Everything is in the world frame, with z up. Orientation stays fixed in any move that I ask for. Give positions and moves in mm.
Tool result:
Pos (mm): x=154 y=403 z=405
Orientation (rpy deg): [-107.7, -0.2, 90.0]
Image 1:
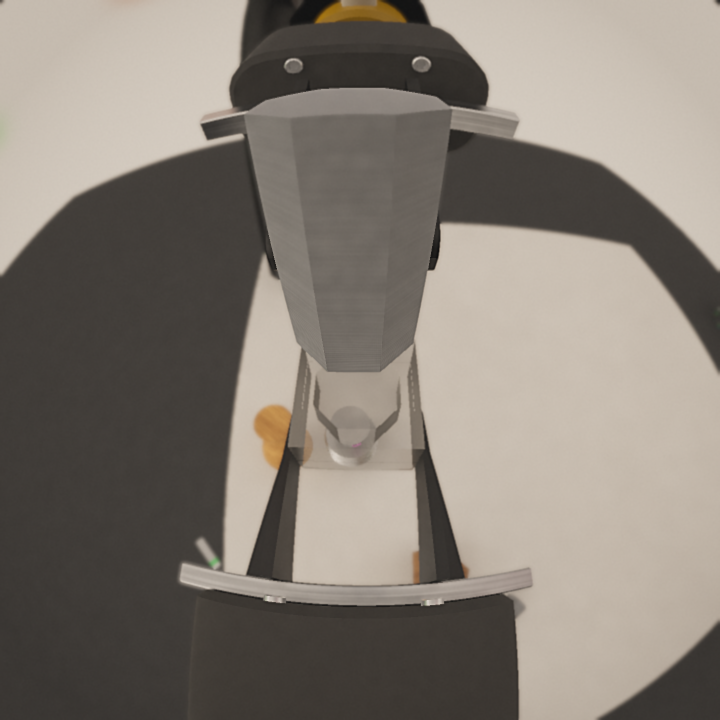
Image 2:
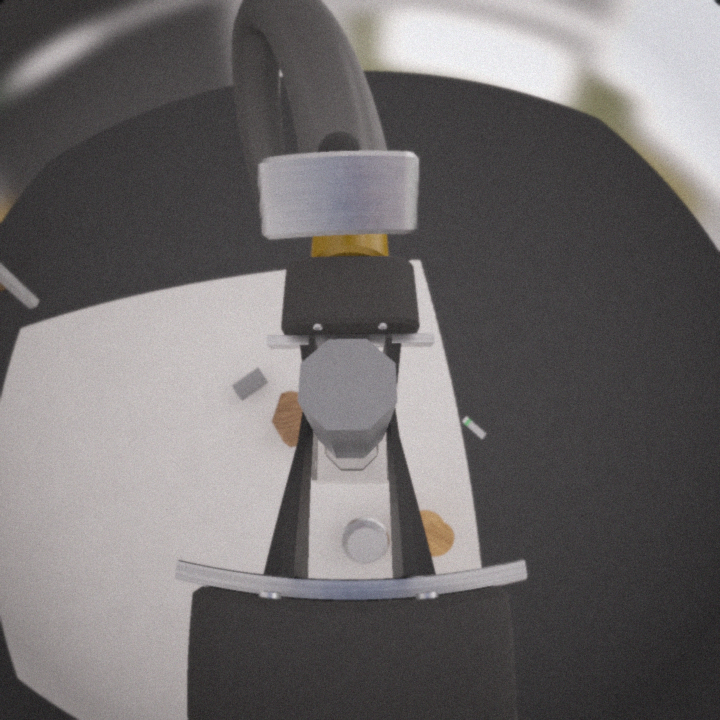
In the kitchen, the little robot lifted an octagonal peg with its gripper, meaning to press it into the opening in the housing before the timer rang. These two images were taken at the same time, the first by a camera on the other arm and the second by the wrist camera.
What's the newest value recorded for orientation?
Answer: [-107.7, -0.2, 90.0]
